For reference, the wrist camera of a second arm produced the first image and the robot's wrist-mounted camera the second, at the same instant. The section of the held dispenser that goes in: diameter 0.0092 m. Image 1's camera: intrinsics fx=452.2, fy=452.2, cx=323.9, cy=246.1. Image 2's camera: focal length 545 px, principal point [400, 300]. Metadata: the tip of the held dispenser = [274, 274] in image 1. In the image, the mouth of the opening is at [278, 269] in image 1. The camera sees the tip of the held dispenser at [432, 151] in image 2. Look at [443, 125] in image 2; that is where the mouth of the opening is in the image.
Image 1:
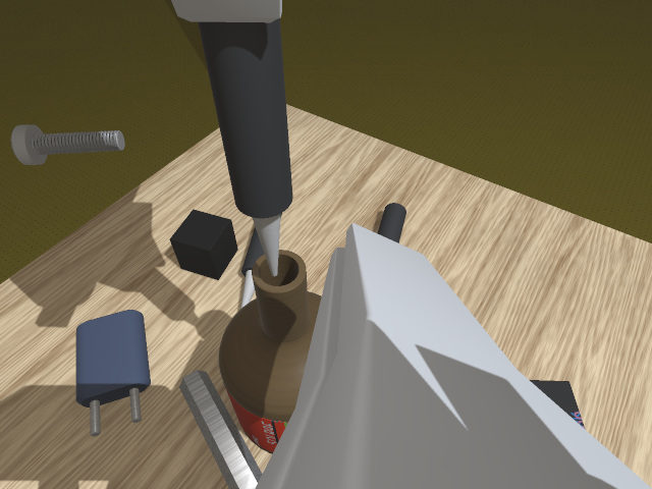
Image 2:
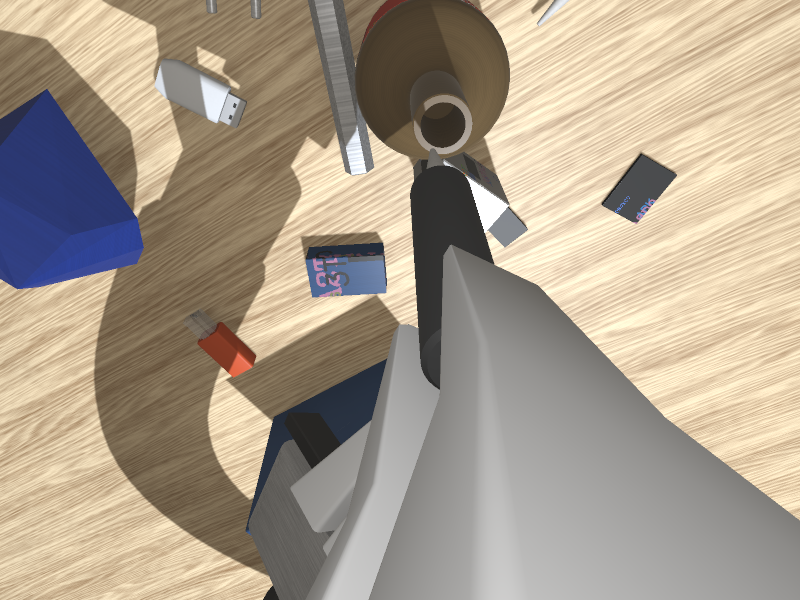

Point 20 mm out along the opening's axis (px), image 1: [273, 230]
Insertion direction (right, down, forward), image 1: [0.00, 0.65, 0.76]
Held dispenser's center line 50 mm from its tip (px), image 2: [445, 223]
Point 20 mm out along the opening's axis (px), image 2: [448, 146]
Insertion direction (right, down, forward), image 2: [-0.01, -0.56, 0.83]
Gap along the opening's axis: 6 mm
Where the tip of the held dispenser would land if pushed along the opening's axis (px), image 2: [431, 144]
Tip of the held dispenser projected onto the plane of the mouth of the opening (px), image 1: [276, 285]
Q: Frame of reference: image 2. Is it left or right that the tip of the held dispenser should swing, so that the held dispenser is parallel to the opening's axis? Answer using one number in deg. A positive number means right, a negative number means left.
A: 0
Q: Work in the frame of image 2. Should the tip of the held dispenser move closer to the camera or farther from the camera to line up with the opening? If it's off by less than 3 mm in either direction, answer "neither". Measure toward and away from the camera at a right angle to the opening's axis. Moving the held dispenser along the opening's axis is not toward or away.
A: Closer
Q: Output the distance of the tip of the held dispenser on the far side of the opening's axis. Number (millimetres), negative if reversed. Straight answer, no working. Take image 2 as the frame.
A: 5
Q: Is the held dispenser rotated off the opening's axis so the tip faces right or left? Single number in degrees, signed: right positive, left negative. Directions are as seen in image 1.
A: 0
